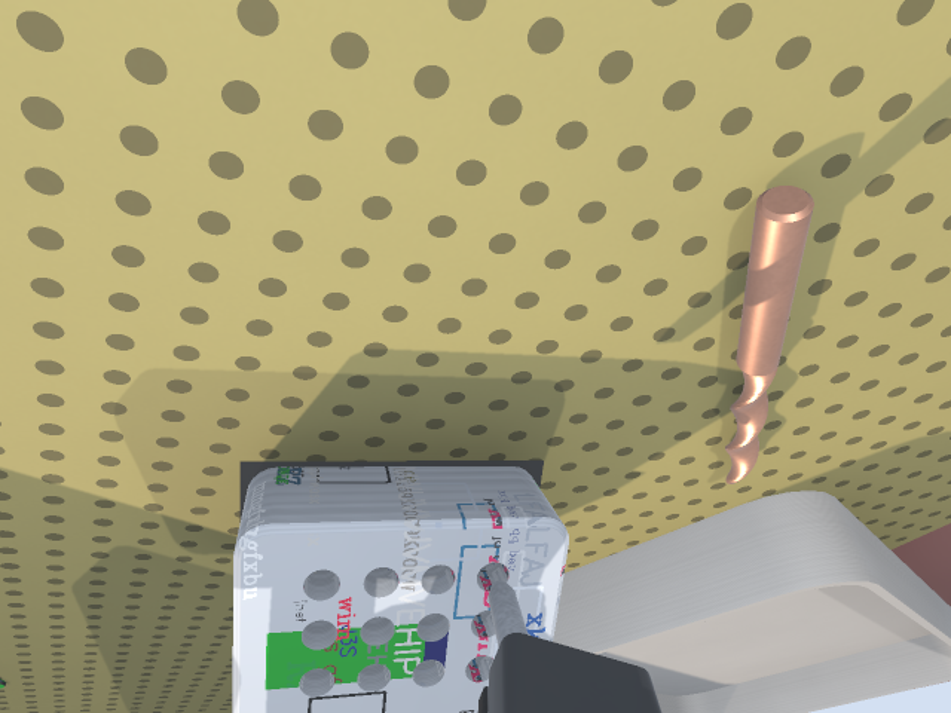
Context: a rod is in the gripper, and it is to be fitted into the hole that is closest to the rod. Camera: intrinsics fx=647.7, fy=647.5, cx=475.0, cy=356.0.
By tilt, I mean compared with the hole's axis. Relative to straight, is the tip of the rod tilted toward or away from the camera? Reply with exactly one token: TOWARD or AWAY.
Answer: AWAY
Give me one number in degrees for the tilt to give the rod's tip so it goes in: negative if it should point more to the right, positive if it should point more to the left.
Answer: +4.2°
